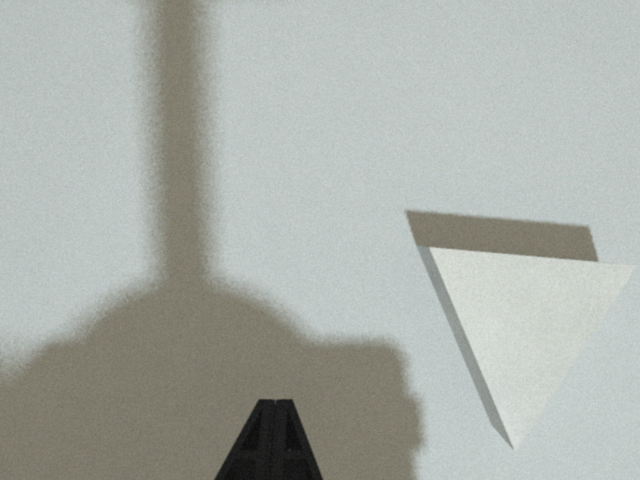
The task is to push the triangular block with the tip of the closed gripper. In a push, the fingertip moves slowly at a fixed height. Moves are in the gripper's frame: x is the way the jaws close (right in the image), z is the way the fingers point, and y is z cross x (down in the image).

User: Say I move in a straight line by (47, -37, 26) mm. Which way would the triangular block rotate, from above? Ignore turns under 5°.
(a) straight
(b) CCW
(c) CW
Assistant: c

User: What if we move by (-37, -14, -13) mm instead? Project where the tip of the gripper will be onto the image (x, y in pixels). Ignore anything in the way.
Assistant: (84, 431)

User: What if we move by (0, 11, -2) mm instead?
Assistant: (278, 454)

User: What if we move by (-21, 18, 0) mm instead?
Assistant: (199, 463)

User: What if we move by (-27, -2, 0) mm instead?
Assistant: (160, 415)

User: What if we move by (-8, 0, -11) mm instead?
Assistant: (237, 462)
